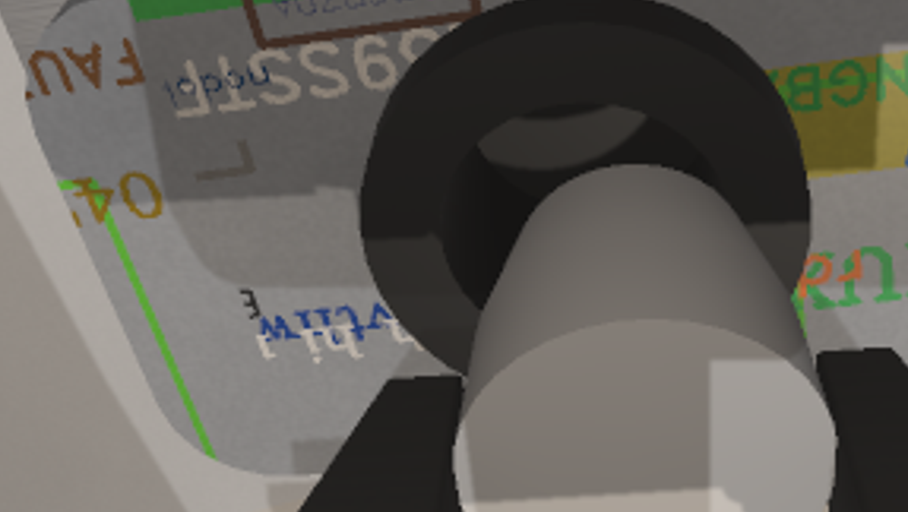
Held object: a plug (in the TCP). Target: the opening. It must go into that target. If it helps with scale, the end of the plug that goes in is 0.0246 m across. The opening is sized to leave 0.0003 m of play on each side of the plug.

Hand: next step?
Move the plug 3.9 mm left and 1.5 mm away from the camera. Then push it straight in.
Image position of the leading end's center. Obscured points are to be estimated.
[632, 265]
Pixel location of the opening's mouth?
[585, 234]
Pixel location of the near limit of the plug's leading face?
[634, 164]
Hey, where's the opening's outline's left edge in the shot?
[440, 233]
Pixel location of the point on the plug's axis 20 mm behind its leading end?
[642, 427]
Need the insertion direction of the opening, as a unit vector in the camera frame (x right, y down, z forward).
[0.00, -0.61, 0.79]
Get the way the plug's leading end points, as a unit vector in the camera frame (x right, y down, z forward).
[-0.02, -0.63, 0.78]
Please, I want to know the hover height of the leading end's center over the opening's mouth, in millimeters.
7.0 mm
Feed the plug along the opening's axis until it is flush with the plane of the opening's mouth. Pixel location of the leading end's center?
[631, 220]
